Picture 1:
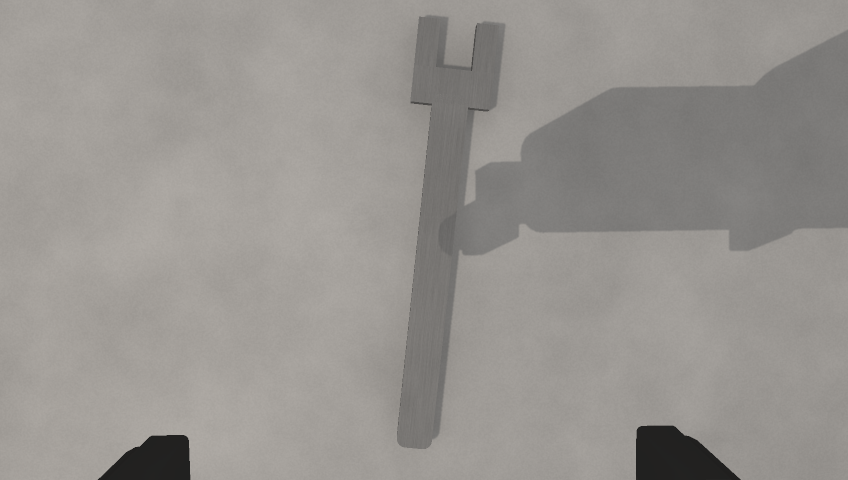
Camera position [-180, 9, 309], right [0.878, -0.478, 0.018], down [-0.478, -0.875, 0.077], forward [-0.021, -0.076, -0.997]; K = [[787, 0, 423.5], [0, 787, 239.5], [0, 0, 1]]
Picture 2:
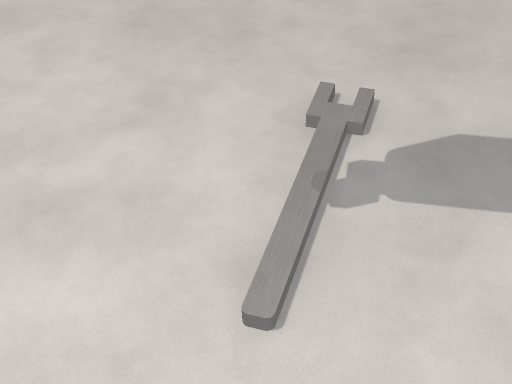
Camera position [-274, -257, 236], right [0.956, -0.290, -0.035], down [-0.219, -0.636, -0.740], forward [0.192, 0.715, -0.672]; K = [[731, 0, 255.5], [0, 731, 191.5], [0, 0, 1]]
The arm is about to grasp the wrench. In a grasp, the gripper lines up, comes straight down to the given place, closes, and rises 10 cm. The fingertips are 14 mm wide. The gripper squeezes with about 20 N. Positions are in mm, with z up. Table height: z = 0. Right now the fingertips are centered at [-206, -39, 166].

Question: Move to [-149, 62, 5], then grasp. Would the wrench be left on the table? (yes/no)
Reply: no
